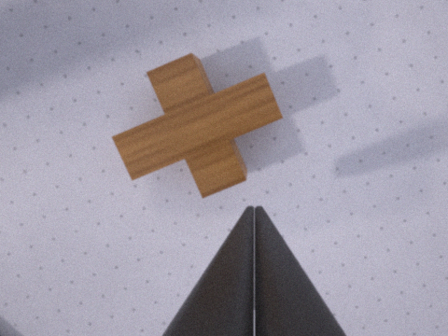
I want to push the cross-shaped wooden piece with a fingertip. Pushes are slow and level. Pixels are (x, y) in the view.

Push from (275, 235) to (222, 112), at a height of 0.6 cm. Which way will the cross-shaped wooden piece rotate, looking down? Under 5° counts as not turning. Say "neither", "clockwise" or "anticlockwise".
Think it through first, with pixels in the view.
In the view, it goes mostly up.
The center of mass is at (201, 125).
The push's line passes right of the center of mass.
Pushing up, right of the center of mass, turns it counterclockwise.
Answer: anticlockwise
